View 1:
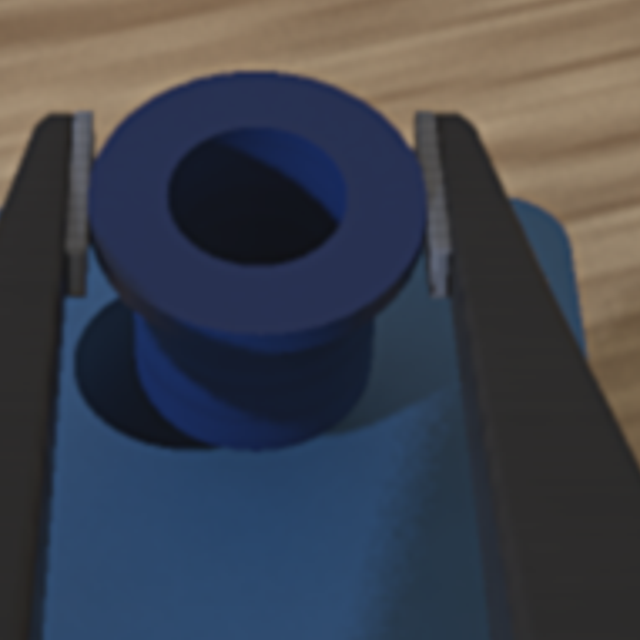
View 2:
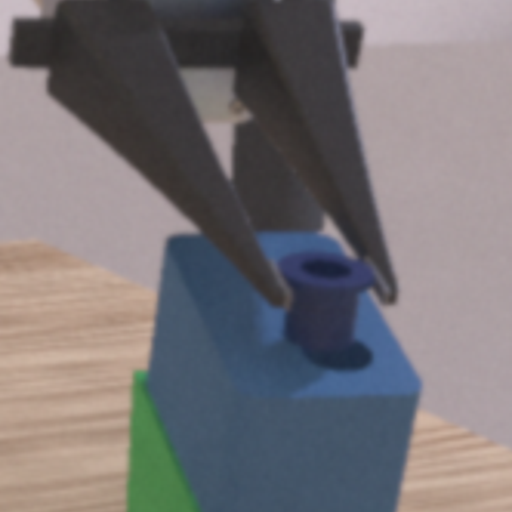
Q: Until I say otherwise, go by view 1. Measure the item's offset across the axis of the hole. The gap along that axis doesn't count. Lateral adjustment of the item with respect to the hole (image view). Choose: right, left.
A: Left
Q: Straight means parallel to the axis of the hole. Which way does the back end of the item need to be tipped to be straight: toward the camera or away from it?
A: The back end needs to be tipped away from the camera.
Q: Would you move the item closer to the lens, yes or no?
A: No
